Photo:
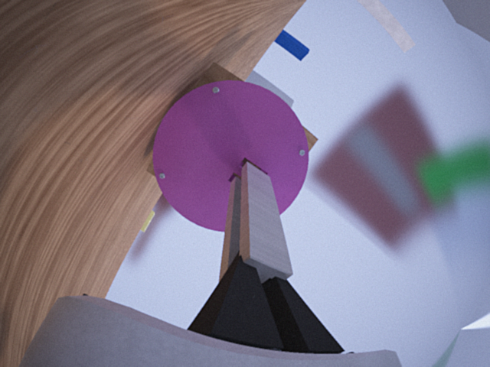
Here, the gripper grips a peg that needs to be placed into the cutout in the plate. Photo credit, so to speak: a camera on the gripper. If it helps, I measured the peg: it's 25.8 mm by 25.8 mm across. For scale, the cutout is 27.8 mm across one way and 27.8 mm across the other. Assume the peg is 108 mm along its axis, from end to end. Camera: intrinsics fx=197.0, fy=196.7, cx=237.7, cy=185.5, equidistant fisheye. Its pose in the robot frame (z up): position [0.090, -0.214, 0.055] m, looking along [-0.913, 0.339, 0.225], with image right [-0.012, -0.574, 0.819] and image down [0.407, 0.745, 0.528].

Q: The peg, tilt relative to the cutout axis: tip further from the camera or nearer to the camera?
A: nearer
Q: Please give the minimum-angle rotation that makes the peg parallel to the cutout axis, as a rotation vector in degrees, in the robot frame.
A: [0, 2, -9]
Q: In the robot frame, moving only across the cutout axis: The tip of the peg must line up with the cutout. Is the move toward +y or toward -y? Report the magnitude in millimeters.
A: 0.9 mm +y
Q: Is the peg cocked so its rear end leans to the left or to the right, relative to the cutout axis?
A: left
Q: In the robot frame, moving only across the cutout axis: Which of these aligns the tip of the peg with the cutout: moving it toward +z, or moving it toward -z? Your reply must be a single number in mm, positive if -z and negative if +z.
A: +1.0
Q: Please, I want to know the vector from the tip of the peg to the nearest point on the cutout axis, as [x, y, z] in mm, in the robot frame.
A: [0.1, 0.9, -1.0]
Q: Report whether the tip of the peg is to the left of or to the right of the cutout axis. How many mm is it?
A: 1.3 mm right
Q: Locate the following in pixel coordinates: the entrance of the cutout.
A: (248, 176)
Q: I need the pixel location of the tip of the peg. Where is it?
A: (250, 179)
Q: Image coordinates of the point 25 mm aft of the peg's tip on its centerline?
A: (251, 193)
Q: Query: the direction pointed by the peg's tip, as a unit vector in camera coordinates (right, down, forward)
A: [0.03, -0.47, 0.88]
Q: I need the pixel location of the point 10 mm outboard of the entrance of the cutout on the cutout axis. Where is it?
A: (248, 180)
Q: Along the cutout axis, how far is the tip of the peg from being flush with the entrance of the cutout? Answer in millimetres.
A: Can't tell exactly at this size: roughly 0 to 17 mm. A closer look would settle it.
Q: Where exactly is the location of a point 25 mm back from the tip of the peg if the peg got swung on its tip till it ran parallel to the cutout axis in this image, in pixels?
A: (253, 189)
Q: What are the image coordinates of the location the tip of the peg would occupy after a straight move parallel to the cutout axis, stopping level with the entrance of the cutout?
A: (249, 176)
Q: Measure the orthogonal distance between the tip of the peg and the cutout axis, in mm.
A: 1.4
